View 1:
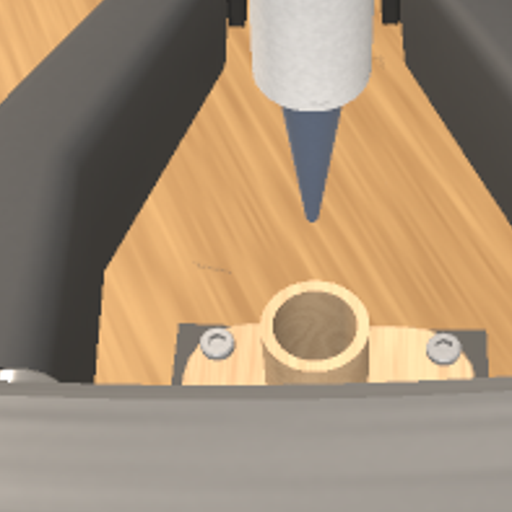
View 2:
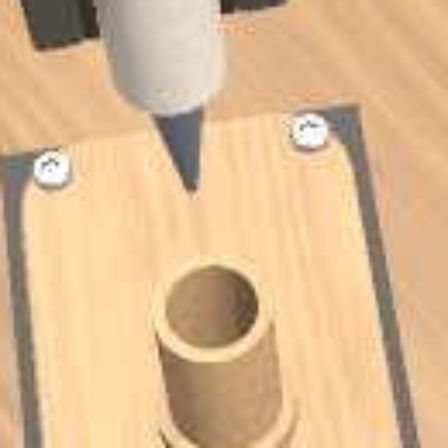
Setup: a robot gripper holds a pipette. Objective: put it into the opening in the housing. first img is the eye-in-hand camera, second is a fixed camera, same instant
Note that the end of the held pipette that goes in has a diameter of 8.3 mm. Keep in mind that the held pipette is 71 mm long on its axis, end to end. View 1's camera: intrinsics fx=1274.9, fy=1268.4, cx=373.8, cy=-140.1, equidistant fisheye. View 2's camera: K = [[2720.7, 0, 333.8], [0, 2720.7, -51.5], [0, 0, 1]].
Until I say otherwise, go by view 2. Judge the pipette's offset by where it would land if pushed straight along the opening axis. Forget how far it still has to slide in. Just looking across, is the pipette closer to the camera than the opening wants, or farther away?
farther away
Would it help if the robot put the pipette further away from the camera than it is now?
No
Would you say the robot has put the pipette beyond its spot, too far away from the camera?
Yes
